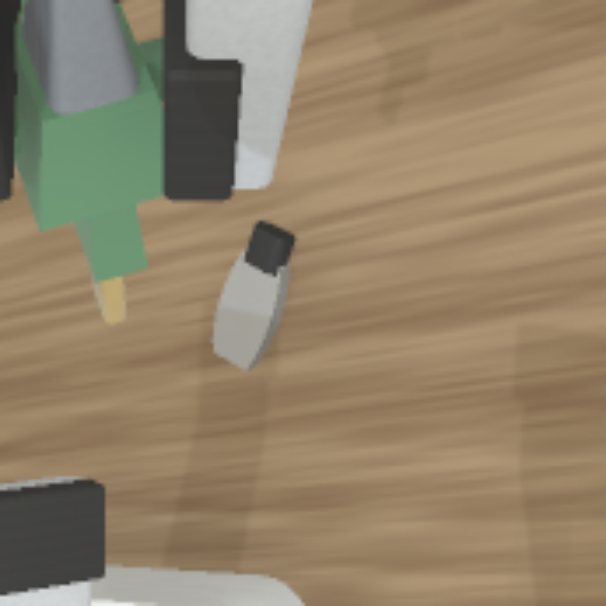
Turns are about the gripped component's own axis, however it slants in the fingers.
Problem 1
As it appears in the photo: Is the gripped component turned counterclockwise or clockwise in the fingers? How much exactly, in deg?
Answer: Counterclockwise, 17.9°
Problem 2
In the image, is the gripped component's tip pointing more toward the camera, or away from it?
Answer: Away
